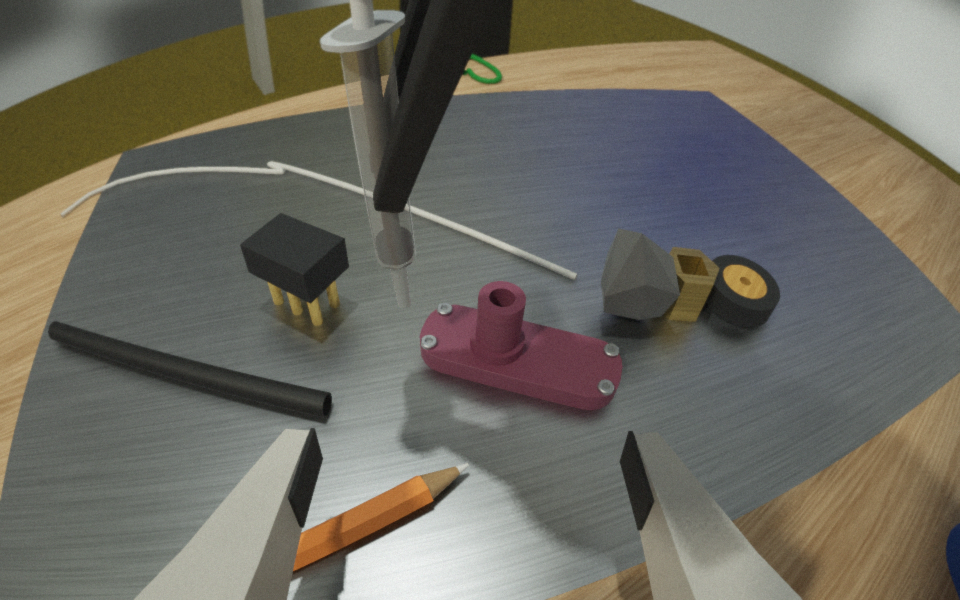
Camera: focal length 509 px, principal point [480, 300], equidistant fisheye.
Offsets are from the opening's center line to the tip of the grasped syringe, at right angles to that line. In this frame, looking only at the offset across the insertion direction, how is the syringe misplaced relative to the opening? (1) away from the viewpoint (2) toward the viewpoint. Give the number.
2

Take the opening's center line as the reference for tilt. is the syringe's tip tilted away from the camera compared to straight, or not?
yes

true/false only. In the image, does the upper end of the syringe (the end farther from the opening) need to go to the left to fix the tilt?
false

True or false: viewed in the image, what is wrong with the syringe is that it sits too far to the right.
False

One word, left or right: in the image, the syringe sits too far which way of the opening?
left
